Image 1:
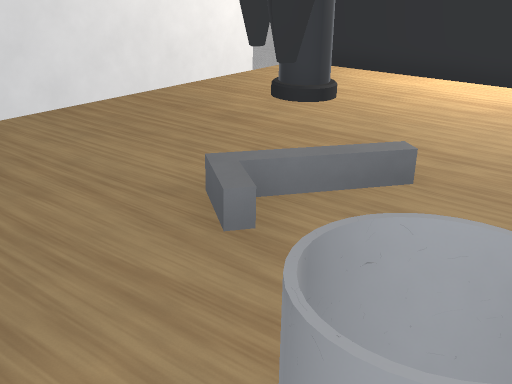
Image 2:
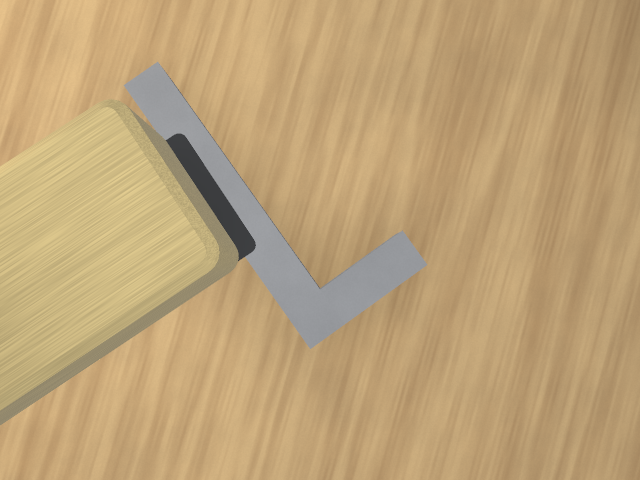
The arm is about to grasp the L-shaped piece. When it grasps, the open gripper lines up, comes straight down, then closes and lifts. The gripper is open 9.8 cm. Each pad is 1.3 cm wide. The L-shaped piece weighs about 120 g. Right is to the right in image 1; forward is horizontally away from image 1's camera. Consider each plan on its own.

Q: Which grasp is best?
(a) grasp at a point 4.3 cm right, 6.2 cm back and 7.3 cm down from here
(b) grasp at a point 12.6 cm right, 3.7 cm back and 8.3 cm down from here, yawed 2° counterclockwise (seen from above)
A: (a)

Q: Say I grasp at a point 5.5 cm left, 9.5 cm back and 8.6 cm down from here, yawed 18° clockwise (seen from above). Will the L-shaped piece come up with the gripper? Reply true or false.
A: false

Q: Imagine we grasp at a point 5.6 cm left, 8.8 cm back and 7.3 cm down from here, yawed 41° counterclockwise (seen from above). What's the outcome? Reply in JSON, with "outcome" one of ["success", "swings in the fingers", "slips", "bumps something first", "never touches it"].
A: {"outcome": "bumps something first"}

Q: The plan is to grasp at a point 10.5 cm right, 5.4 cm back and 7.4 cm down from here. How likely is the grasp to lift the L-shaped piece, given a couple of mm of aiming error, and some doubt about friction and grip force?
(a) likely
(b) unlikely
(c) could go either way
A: a

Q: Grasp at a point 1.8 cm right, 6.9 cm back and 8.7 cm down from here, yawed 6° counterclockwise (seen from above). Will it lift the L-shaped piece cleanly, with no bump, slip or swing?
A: Yes.

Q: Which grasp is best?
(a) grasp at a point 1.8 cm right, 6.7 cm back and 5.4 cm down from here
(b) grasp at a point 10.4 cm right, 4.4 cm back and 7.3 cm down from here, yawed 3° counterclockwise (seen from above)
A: (b)

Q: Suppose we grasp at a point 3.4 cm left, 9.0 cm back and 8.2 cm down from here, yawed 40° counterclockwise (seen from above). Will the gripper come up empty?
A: No.

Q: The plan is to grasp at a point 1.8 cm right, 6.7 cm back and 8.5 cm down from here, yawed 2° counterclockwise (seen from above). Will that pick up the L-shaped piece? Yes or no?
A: Yes
